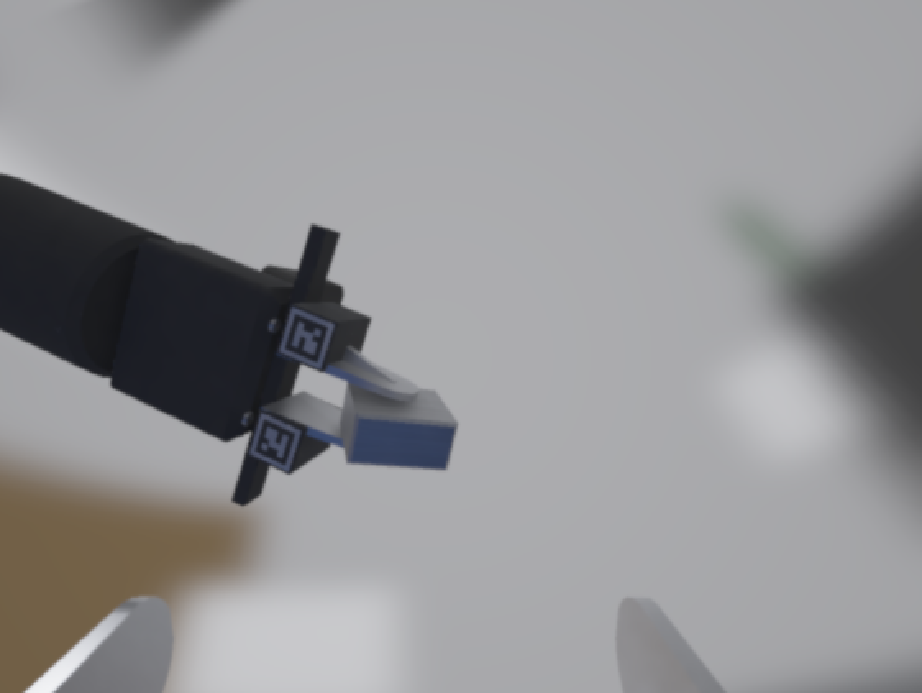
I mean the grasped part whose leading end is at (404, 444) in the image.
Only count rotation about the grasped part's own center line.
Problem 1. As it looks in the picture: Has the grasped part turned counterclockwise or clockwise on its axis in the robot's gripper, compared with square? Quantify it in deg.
7° counterclockwise

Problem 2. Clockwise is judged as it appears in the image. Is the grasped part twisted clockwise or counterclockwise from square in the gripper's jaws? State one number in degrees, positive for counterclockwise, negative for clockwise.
7

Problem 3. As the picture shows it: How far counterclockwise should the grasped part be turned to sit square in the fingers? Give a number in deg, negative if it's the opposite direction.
-7

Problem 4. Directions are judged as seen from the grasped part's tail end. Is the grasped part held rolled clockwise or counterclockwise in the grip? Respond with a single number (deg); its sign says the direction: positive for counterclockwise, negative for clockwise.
-7

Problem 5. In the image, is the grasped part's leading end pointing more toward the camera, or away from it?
Toward
